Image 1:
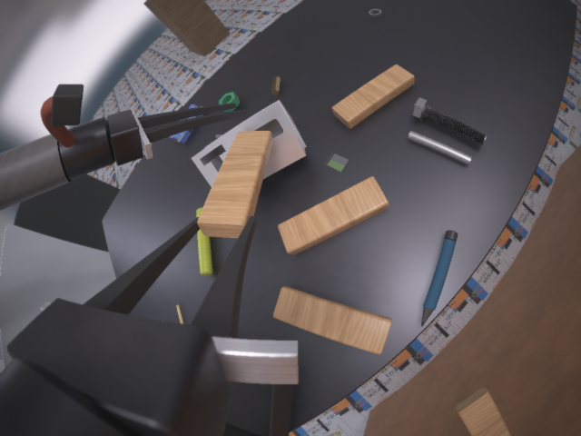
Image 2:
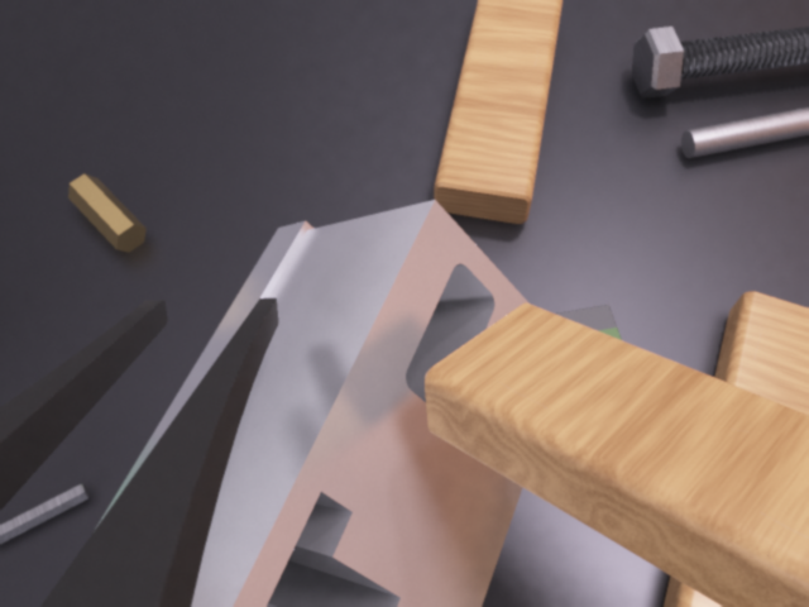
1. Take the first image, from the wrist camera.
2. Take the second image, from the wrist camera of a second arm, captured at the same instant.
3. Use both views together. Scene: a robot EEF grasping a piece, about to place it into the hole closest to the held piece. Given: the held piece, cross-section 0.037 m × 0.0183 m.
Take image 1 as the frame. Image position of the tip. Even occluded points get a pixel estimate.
(255,137)

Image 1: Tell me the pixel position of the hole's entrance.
(265,133)

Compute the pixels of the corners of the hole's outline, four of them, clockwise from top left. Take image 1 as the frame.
(247,134), (276,117), (284,131), (256,148)

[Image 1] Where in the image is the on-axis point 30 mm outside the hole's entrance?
(262,137)

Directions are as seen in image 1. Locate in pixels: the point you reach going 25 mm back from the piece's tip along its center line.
(249,151)

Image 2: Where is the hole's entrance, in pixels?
(453,338)

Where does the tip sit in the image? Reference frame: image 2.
(478,364)

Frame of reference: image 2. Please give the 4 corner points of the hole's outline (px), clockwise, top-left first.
(458,257), (498,300), (447,421), (401,382)

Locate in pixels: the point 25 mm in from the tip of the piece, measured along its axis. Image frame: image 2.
(570,409)

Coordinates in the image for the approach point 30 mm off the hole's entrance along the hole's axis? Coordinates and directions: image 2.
(551,333)

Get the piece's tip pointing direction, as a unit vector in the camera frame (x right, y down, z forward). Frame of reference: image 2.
[-0.71, -0.32, 0.63]

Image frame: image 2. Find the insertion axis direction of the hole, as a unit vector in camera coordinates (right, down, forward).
[-0.68, 0.07, 0.73]

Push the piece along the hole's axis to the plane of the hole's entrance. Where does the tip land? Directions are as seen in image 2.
(432,364)

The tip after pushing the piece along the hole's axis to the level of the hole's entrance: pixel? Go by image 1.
(257,135)

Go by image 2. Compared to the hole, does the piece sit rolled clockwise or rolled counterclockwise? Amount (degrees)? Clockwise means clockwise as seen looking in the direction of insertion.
28.2° clockwise

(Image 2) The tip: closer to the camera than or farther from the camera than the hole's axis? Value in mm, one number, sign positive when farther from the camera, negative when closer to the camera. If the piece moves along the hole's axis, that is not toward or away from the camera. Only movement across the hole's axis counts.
-7.8

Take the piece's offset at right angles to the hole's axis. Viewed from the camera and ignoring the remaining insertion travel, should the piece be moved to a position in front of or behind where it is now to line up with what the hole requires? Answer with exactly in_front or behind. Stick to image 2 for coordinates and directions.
behind

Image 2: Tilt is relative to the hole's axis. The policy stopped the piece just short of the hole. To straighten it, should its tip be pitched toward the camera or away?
Its tip should be pitched away from the camera.

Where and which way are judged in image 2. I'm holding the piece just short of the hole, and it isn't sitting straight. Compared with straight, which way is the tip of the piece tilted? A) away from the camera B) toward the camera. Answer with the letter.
B
